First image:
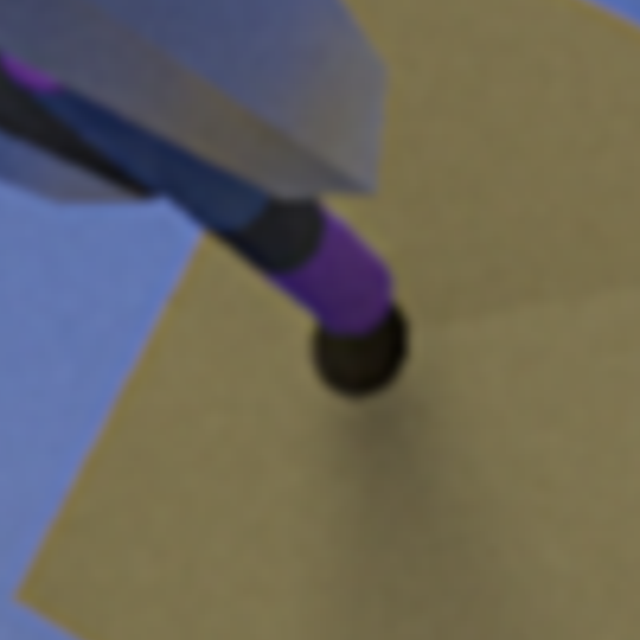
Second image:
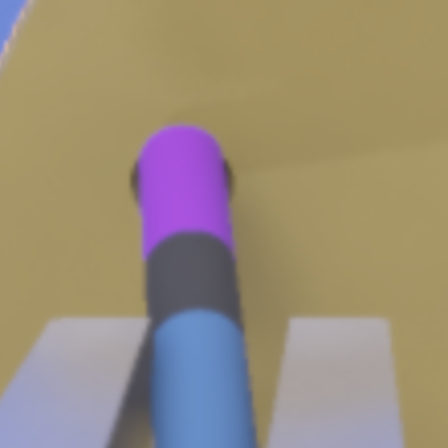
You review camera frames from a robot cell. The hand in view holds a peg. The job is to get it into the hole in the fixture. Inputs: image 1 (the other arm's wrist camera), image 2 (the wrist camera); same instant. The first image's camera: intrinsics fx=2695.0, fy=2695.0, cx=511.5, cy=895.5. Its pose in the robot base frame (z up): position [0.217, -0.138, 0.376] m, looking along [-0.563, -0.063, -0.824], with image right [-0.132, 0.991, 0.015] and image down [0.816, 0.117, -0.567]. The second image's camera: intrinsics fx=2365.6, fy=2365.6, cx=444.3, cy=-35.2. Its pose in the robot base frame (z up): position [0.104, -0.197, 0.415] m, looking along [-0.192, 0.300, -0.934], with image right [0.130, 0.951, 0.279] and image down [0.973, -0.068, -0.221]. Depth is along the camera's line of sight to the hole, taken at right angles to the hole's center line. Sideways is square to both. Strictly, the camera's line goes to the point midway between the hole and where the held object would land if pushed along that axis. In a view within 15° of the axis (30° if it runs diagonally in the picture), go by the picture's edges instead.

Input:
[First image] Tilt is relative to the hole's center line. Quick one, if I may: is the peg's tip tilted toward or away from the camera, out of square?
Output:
Away

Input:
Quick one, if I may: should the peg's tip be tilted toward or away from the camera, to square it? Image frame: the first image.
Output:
Toward

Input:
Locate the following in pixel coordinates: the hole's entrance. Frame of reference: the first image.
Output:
(359, 344)

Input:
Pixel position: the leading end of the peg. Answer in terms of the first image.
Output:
(352, 291)

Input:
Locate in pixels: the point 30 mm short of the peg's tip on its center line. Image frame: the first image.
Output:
(201, 160)

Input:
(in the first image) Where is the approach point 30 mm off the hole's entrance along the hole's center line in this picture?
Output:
(144, 222)

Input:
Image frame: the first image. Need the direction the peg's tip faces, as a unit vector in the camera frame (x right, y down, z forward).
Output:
[0.23, 0.03, 0.97]

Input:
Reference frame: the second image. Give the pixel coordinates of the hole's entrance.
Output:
(182, 184)

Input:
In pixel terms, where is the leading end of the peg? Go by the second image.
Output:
(181, 161)

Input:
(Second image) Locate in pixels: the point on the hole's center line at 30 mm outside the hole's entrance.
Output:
(130, 408)

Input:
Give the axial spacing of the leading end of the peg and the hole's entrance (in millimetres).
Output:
2.4 mm

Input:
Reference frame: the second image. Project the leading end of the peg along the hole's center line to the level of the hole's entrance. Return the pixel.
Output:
(184, 146)

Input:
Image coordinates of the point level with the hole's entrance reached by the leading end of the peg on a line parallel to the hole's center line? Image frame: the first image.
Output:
(366, 299)

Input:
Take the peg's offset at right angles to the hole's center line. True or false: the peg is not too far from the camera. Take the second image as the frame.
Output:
True
